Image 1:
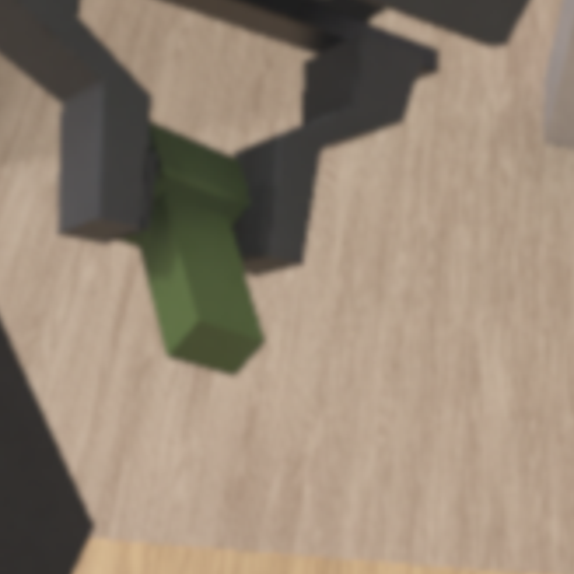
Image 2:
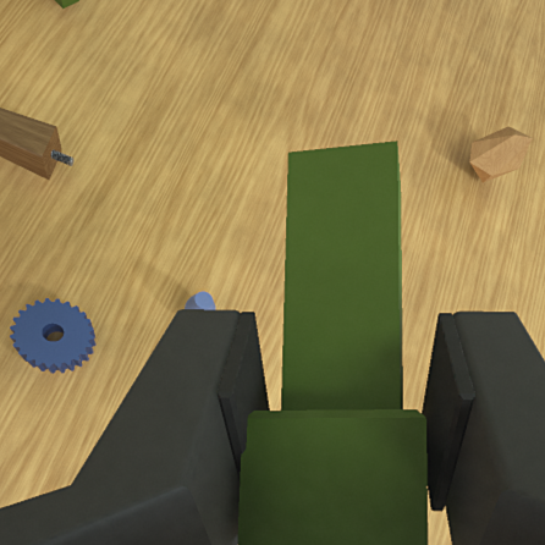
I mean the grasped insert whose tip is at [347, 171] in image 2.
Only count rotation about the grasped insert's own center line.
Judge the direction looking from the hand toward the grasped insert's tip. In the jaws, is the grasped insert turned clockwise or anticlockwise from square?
anticlockwise
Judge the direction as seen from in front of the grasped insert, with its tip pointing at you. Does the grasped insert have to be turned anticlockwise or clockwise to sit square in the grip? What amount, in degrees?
9 degrees anticlockwise
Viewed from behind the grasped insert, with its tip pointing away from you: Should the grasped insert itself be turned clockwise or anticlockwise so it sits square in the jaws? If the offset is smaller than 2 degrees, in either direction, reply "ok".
clockwise
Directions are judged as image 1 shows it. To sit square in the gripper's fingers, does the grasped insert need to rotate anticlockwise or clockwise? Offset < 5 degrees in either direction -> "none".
anticlockwise
